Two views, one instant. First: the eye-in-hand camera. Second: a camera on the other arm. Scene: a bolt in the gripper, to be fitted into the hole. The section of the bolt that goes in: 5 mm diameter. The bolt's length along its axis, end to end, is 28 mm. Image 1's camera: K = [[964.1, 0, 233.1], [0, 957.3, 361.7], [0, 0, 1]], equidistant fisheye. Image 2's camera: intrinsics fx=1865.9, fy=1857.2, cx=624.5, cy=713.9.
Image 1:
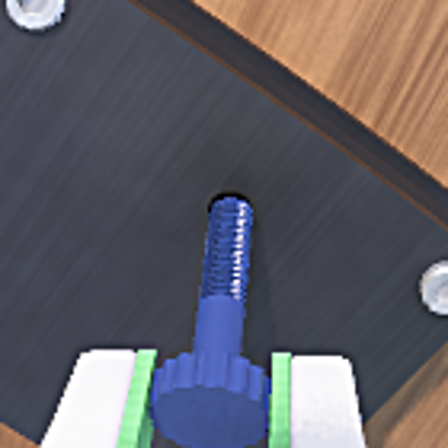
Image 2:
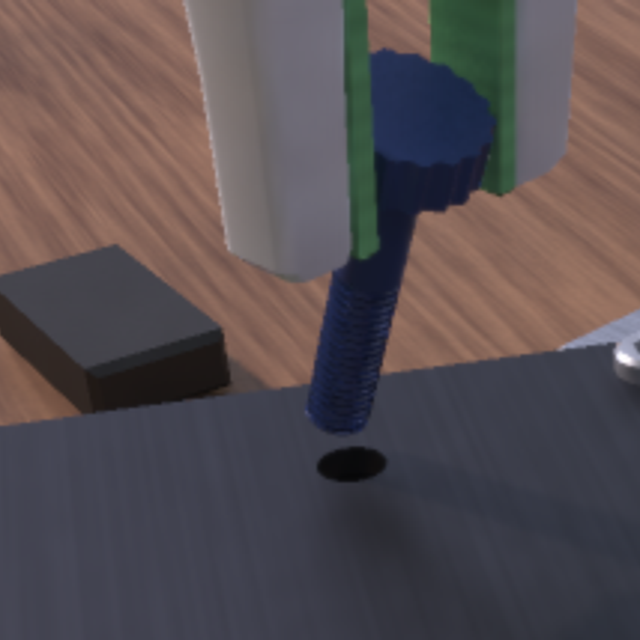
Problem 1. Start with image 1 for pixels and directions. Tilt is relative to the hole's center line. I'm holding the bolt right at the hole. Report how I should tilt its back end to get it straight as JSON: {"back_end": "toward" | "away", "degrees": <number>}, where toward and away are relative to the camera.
{"back_end": "toward", "degrees": 22}
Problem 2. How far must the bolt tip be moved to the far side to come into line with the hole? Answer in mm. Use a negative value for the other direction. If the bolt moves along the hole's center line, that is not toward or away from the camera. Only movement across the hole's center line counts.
1.6
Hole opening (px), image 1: (230, 212)
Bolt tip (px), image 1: (231, 212)
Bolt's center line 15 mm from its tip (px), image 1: (220, 314)
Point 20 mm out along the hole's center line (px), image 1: (215, 291)
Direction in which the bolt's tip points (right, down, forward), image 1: [0.08, -0.81, 0.58]
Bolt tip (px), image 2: (337, 414)
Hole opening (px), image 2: (351, 464)
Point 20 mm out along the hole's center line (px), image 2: (323, 215)
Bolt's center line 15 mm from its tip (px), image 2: (370, 261)
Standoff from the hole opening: 3.6 mm
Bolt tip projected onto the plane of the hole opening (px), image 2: (341, 455)
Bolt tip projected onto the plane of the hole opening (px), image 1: (234, 200)
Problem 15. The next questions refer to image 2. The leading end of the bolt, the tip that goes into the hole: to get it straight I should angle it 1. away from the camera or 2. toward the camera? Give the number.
2
